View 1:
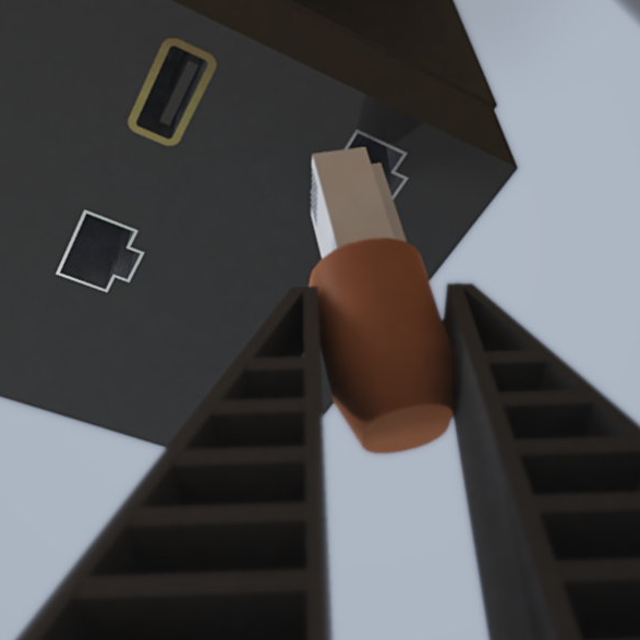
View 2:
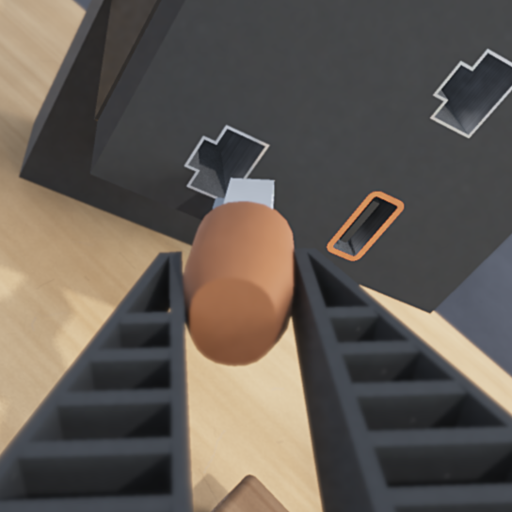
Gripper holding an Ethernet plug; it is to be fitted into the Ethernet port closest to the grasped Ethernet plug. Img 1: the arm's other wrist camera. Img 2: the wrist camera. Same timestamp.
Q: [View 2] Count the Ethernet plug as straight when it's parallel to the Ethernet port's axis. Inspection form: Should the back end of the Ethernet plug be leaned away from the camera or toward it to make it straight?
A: The back end should be leaned 18° away from the camera.
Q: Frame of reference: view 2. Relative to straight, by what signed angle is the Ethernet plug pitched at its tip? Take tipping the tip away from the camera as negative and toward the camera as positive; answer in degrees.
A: -18°
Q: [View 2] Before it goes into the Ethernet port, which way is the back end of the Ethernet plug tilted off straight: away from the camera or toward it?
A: The back end is tilted 18° toward the camera.
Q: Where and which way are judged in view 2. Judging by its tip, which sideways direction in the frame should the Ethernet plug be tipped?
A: Left
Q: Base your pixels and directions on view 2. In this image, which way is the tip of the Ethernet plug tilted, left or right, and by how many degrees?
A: Right, 7 degrees
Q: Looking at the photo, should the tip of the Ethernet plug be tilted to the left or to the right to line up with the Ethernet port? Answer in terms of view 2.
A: To the left.
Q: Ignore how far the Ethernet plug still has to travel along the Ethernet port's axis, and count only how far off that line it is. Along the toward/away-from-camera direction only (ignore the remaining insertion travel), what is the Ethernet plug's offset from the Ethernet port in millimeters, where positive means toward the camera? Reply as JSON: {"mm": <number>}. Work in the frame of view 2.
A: {"mm": -4.7}
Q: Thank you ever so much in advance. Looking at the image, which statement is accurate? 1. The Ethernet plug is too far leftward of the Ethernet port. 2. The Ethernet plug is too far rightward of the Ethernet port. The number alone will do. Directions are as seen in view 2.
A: 2
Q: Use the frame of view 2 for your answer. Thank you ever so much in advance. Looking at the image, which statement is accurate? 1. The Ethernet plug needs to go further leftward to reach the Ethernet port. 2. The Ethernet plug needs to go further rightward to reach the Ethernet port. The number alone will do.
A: 1
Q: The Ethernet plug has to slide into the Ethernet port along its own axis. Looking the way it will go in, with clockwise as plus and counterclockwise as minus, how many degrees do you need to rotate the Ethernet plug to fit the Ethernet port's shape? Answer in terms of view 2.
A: +29°
